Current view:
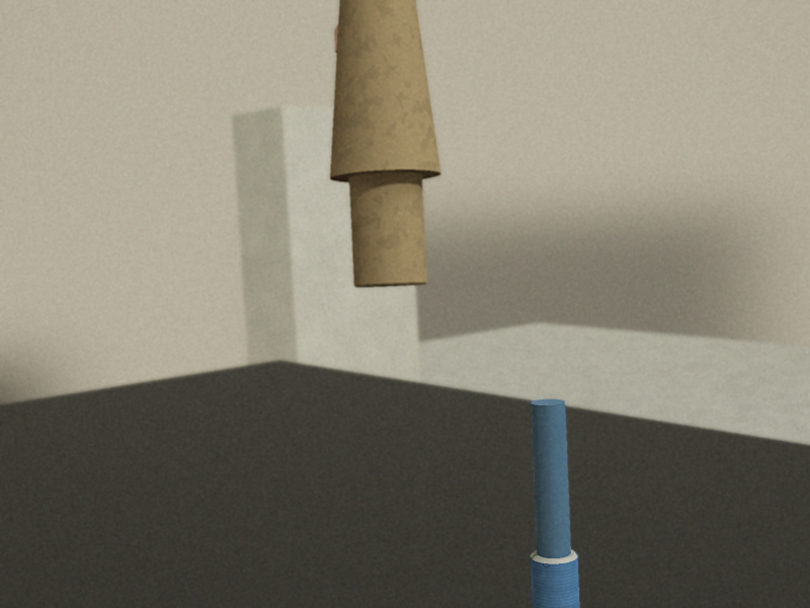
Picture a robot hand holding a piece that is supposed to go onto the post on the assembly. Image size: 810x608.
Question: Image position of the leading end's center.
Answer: (390, 286)
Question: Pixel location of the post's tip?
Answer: (547, 402)
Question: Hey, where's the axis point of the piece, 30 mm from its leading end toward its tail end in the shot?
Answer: (381, 82)
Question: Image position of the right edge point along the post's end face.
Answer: (565, 401)
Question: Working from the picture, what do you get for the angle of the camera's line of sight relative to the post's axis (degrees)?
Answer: 79°
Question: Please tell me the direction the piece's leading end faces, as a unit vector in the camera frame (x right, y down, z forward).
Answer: [0.05, 1.00, -0.01]
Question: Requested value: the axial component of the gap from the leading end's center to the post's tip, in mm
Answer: 25.8 mm
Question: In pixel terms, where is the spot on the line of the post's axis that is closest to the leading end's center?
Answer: (542, 260)
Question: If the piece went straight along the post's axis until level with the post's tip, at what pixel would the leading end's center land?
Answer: (399, 457)
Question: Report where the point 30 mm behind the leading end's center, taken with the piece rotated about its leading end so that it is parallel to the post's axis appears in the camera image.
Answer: (379, 79)
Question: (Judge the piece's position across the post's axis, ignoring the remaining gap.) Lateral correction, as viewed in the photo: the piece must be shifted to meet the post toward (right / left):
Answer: Right
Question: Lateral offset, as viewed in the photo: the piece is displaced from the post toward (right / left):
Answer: Left
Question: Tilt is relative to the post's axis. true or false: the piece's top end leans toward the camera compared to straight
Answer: false
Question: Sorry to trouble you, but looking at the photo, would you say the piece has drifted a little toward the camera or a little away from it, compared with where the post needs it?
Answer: toward
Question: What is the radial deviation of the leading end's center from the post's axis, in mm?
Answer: 45.6 mm
